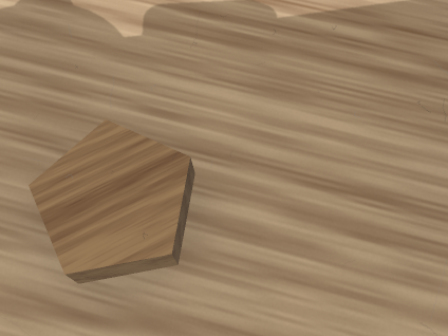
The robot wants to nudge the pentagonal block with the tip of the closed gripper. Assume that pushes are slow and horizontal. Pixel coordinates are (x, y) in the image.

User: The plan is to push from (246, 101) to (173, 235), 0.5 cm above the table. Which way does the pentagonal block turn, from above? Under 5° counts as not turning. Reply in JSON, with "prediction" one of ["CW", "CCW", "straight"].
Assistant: {"prediction": "CW"}
